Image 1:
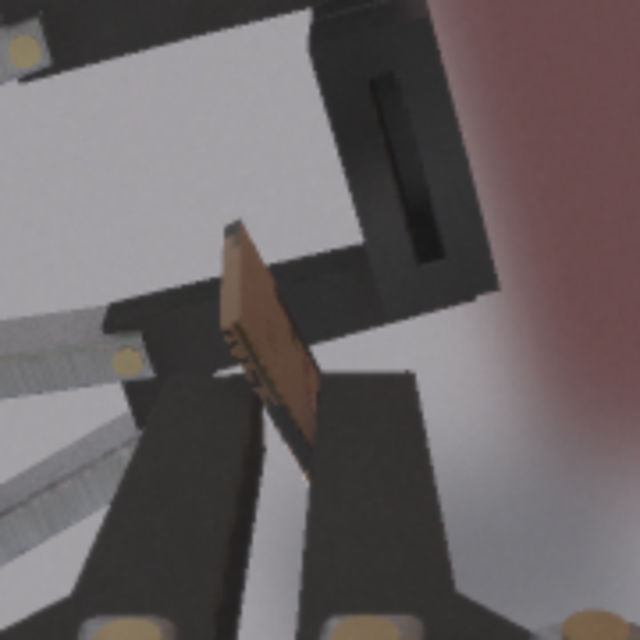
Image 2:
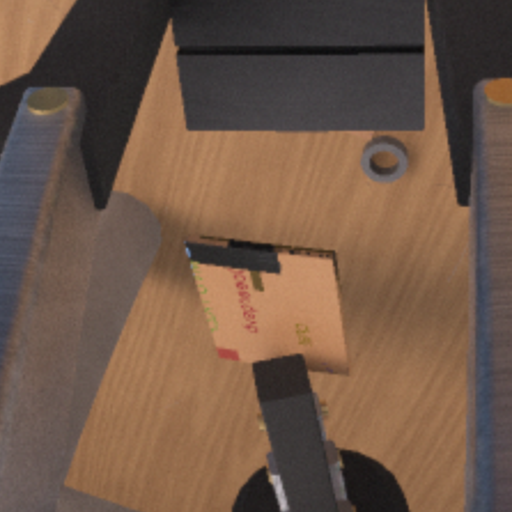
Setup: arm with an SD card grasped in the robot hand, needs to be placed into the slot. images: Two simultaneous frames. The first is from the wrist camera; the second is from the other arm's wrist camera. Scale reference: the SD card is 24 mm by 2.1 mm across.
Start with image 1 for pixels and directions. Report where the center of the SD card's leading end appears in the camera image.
[279, 309]

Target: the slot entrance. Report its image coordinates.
[407, 172]

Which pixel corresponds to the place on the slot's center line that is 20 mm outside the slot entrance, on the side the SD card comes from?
[414, 231]

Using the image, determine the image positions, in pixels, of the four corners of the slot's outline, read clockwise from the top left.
[367, 80], [394, 73], [445, 260], [419, 266]

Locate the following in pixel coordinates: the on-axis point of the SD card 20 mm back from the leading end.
[283, 378]

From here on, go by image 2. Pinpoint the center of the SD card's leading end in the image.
[258, 246]

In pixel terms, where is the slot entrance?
[307, 104]

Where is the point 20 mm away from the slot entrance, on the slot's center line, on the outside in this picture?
[314, 199]

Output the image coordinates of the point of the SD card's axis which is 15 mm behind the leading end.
[271, 306]

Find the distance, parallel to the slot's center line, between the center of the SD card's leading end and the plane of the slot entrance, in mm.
14.9 mm

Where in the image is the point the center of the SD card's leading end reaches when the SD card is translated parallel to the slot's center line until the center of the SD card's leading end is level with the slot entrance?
[249, 171]

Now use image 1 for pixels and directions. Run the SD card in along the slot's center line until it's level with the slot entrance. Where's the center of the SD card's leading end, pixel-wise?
[284, 260]

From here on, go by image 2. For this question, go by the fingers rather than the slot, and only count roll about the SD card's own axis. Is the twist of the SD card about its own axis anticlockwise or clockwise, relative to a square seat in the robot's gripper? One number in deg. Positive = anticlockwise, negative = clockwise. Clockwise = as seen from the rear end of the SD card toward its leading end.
24

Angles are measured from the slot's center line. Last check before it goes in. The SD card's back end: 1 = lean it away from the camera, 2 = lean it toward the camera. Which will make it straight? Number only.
2

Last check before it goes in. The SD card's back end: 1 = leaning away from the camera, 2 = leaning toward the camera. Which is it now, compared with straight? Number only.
1

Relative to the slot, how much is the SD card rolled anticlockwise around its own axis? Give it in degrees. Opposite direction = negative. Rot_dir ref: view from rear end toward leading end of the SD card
10

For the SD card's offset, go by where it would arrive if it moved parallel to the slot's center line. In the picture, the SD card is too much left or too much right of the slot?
Too much left

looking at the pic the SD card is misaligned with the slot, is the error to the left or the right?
to the left

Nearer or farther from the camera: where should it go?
farther

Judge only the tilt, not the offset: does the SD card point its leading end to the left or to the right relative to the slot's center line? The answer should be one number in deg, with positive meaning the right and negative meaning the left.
-3

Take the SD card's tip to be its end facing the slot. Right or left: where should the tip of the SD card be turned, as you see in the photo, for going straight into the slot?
right
